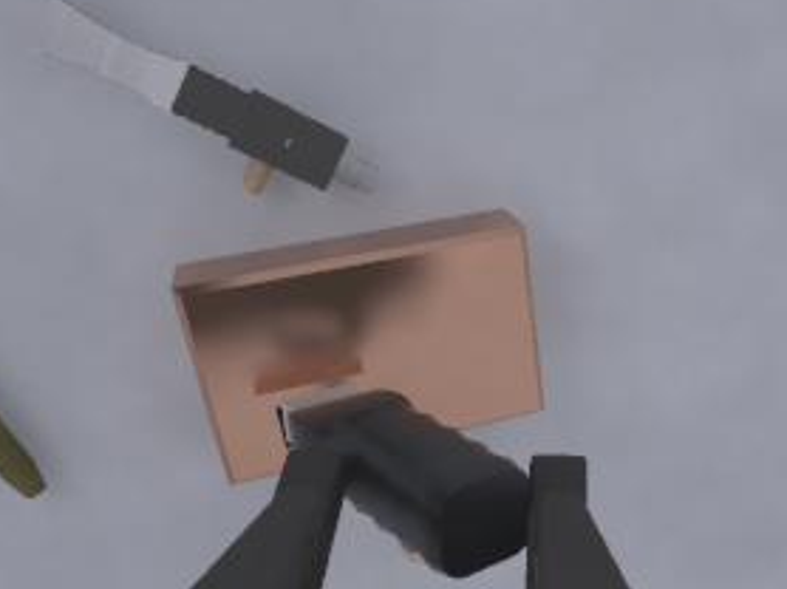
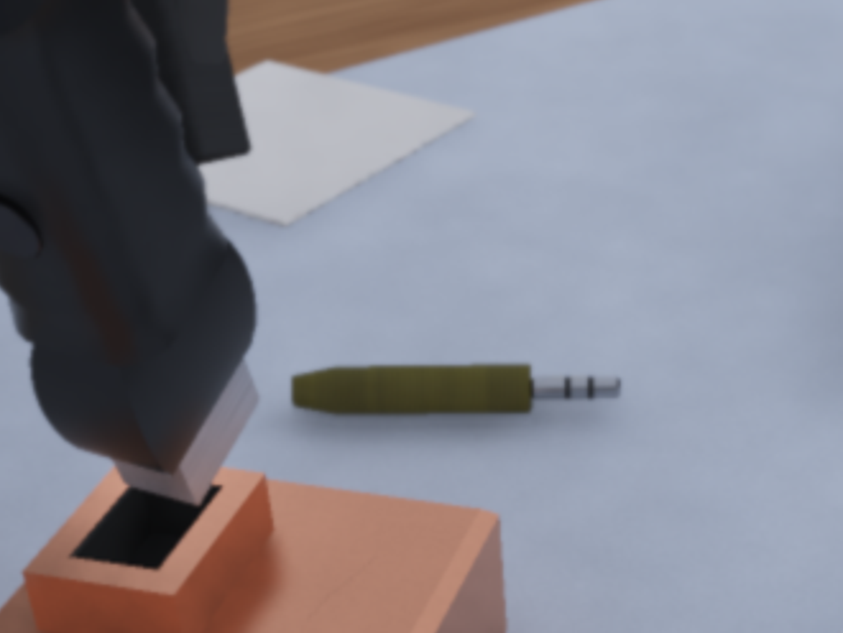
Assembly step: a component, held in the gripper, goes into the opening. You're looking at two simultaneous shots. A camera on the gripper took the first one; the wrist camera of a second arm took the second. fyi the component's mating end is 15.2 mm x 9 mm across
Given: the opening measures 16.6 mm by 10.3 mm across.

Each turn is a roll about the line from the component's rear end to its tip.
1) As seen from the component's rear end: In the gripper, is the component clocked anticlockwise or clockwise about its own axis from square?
Anticlockwise

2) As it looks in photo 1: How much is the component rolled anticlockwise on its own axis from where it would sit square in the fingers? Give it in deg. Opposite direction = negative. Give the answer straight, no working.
3.6
